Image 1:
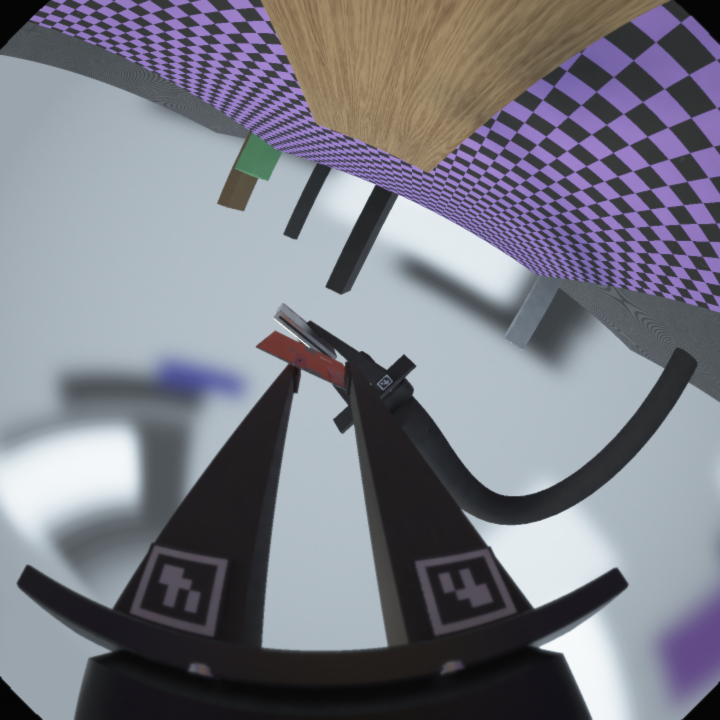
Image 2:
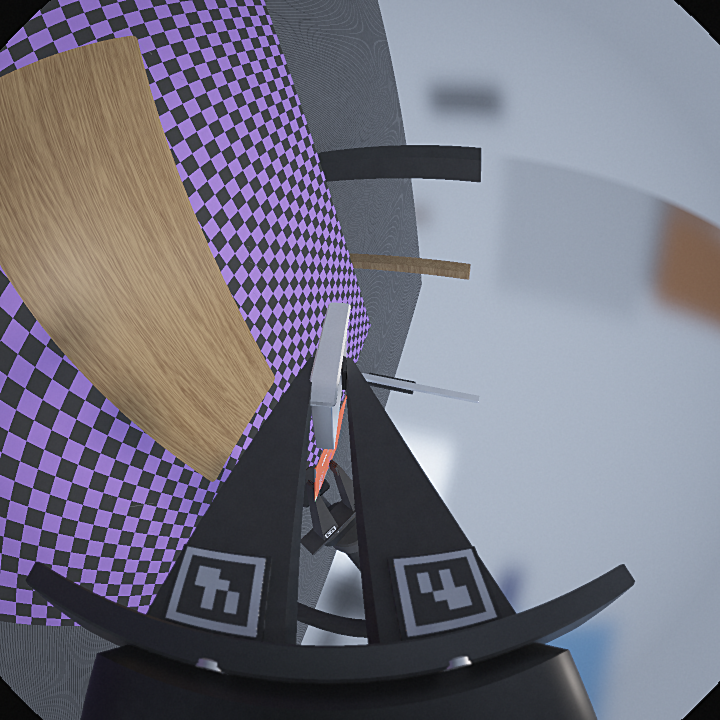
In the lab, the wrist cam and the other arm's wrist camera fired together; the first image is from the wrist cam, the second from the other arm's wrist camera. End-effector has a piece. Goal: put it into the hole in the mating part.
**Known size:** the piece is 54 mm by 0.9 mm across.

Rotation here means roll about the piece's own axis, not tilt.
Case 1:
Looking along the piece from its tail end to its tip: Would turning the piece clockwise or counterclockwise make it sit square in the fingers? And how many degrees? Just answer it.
Counterclockwise, 24°
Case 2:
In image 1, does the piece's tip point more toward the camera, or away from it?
Away
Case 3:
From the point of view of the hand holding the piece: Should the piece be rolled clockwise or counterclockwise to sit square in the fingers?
Counterclockwise
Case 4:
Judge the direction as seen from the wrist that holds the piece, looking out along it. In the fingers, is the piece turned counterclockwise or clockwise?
Clockwise
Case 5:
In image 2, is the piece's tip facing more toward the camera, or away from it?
Toward
